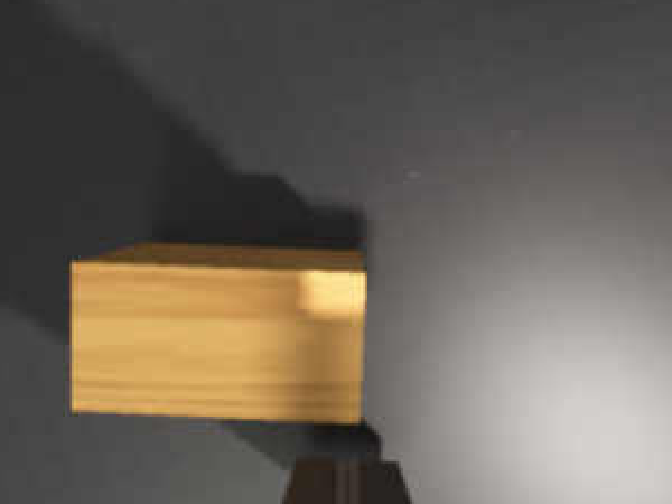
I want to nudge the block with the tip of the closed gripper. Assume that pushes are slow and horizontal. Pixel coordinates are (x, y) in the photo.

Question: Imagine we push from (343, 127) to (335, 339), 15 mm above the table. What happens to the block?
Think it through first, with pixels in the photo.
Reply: In the photo, it goes mostly down.
The center of mass is at (236, 319).
The push's line passes right of the center of mass.
Pushing down, right of the center of mass, turns it clockwise.
Answer: It slides, and turns clockwise by about 35° (seen from above).
